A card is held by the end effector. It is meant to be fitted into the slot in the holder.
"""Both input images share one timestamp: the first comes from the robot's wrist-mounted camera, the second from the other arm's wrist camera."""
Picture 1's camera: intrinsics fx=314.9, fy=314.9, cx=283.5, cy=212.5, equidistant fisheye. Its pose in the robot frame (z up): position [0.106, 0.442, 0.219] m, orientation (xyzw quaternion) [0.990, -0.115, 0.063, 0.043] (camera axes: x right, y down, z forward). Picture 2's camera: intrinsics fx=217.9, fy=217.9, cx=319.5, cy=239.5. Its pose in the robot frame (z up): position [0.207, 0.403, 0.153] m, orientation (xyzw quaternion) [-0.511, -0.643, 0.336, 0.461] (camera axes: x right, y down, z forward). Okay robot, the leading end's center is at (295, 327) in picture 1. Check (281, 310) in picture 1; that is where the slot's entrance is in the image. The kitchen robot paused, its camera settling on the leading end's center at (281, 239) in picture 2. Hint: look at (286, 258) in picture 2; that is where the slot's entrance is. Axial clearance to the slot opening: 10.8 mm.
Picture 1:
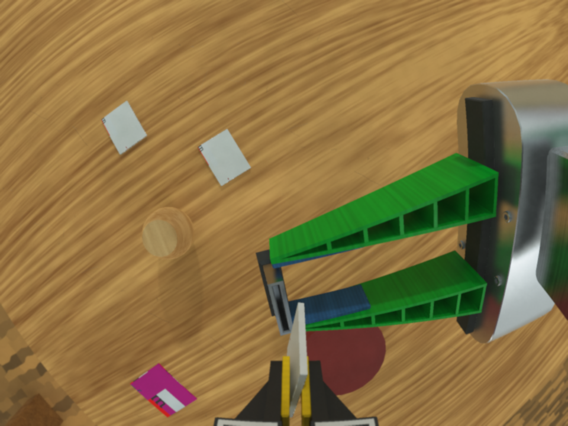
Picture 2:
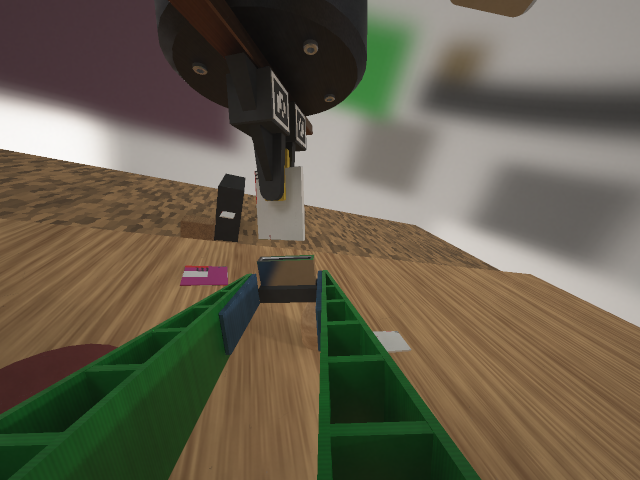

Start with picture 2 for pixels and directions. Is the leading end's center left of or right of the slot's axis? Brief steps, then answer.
Leading end at (281, 239), slot at (286, 258)
Gap along the axis ≈ 10.8 mm
Pushed straight in, it lands at (283, 260)
Its miss has a component of 2.5 px left
Scale that way ≈ 2.07 px/mm
Offset = 2.5 / 2.07 = 1.2 mm
=> left

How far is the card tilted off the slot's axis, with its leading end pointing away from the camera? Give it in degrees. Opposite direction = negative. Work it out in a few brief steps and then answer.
If it were straight, the card would be seen about 71° from end-on
It's seen about 82° from end-on
Its rear end leans 82 - 71 = 11° farther from the camera, so its leading end points closer to the camera
=> -11

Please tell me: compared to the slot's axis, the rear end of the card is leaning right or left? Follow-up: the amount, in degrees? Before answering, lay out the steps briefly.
Leading end at (281, 239)
10 mm back along its center line: (280, 218)
If it were straight, that would be at (278, 219)
The difference has a component of 1.9 px right
At about 2.23 px/mm, that's 1.9 / 2.23 = 0.9 mm
Its rear end leans asin(0.9 / 10) = 5° that way, so its leading end points left
=> 5° right

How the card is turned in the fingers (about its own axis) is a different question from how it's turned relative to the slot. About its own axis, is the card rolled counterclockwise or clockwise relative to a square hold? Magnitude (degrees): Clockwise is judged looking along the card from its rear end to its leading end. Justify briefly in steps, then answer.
Across its leading end, its midline runs from (259, 239) to (304, 240)
Square in the fingers, that would run from (257, 239) to (305, 240)
So it's rolled about 9° clockwise
=> 9° clockwise

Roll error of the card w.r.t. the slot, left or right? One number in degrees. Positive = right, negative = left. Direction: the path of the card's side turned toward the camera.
-18

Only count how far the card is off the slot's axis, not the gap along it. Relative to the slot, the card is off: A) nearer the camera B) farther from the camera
A

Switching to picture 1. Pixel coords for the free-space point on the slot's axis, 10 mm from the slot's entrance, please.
(287, 326)

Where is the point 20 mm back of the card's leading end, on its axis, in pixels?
(295, 368)

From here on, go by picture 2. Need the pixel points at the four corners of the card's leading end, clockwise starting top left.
(258, 239), (261, 238), (305, 240), (303, 241)

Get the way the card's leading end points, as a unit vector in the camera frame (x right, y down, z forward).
[0.02, 0.99, 0.14]

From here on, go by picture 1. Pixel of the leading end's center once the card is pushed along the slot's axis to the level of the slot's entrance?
(289, 309)
